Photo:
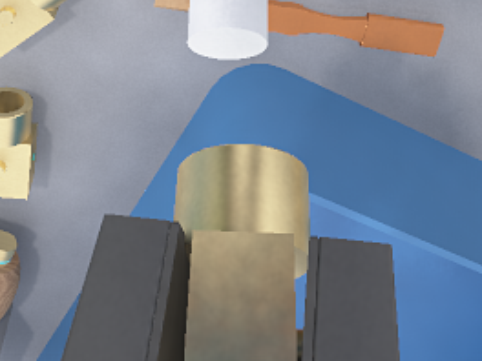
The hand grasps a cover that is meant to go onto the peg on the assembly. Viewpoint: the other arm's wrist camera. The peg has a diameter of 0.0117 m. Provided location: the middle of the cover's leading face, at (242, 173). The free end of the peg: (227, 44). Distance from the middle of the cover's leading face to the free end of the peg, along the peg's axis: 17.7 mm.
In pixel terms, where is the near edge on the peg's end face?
(227, 27)

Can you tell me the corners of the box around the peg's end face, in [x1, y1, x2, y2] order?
[187, 27, 267, 59]

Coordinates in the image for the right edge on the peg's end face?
(267, 44)

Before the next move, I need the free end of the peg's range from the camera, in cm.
10.9 cm

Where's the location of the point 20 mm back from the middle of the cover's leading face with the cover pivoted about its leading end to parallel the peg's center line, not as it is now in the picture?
(240, 342)

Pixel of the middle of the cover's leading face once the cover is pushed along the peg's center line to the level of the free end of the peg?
(244, 51)

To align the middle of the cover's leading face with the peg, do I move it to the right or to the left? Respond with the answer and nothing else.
left

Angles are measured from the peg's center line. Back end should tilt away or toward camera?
away

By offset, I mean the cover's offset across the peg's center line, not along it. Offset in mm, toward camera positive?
-2 mm

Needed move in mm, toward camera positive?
2 mm

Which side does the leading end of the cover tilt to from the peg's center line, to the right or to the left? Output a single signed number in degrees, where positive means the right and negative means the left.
0.7

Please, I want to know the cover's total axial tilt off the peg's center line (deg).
11.1 deg
